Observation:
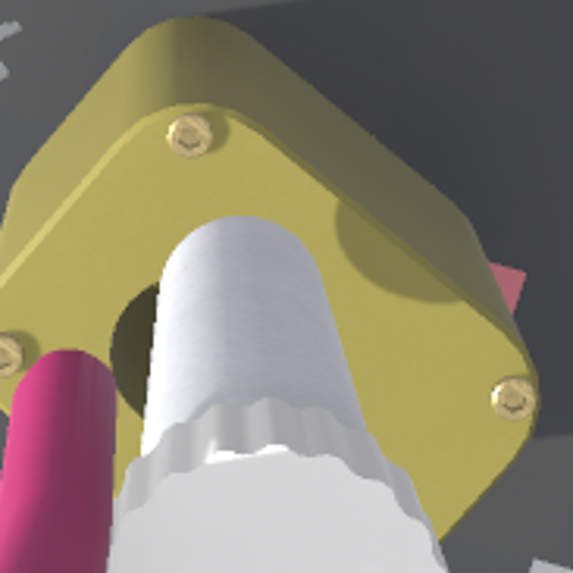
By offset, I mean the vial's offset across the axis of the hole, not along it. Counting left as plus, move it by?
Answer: 5.3 mm

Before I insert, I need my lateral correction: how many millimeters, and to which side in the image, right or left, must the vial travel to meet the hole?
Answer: 5.3 mm, left

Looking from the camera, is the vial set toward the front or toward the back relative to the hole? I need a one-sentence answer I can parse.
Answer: It is set toward the front.

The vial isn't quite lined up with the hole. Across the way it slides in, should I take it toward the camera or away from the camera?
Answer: away

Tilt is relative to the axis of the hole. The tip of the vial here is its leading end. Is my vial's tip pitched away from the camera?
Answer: Yes.

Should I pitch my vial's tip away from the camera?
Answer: No.
